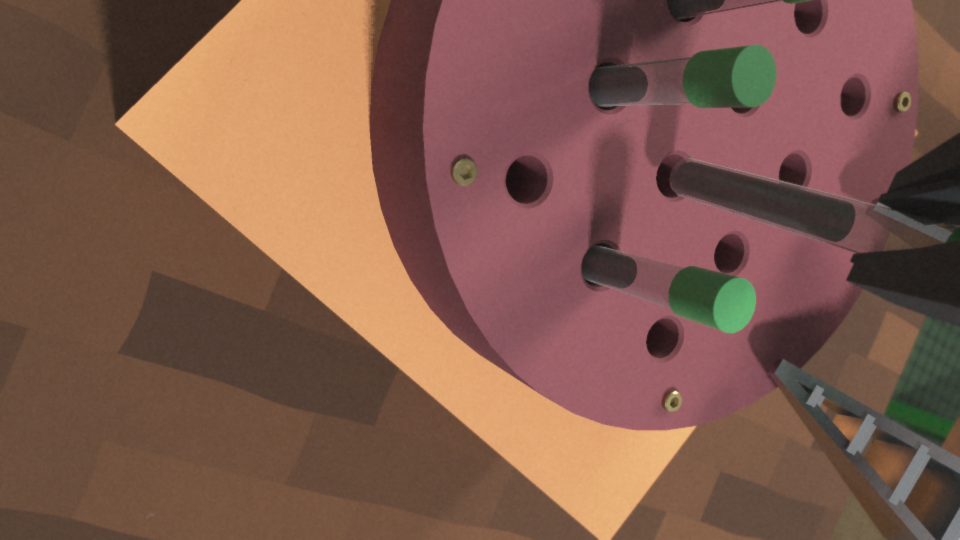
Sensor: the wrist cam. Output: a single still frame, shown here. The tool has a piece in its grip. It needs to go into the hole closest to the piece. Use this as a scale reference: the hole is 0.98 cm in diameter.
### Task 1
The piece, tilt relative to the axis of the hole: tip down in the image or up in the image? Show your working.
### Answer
Tip at [683, 176]
50 mm back along its center line: [907, 241]
If it were straight, that would be at [913, 199]
The difference has a component of 42.6 px down in the image
At about 6.69 px/mm, that's 42.6 / 6.69 = 6.4 mm
Its rear end leans asin(6.4 / 50) = 7° that way, so its tip points up in the image
So: Up
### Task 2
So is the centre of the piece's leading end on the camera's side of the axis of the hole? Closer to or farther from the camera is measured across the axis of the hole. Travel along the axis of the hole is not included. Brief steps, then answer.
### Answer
Tip at [683, 176], hole at [675, 176]
Gap along the axis ≈ 8.6 mm
Pushed straight in, it lands at [656, 173]
Its miss has a component of 19.5 px towards the camera
Scale that way ≈ 3.49 px/mm
Offset = 19.5 / 3.49 = 5.6 mm
So: Yes
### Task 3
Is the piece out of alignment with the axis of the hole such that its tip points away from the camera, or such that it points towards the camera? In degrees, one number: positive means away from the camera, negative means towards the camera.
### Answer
-1
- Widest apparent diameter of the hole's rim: 44 px
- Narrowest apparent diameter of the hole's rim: 33 px
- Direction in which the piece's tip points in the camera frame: [-0.45, -0.31, 0.84]
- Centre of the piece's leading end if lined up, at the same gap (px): [703, 179]
